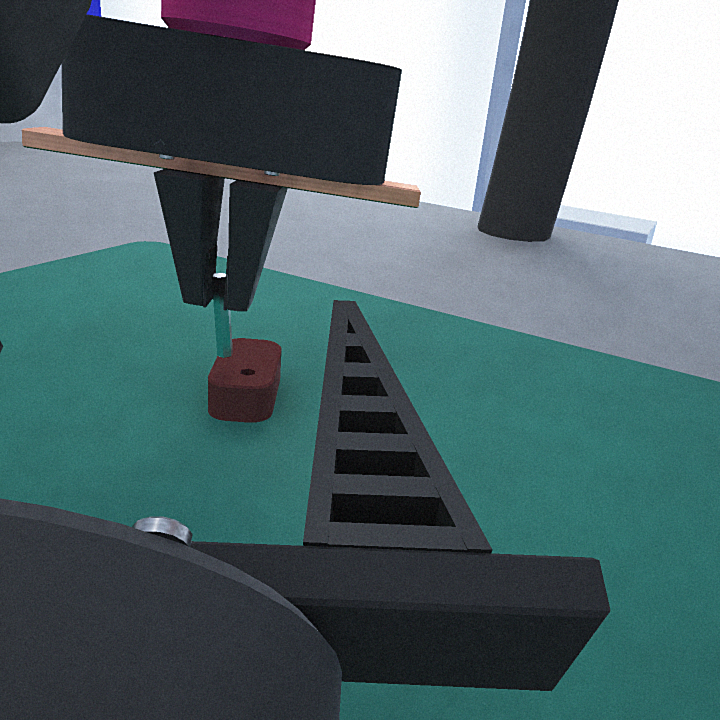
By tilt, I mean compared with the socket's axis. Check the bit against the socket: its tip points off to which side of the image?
Right

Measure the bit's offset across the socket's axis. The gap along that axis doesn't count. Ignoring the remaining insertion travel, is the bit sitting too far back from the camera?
Yes.

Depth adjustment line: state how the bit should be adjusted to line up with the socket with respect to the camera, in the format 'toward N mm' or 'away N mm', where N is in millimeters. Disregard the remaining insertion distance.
toward 3 mm

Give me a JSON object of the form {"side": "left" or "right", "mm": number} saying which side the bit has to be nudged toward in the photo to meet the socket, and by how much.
{"side": "right", "mm": 9}
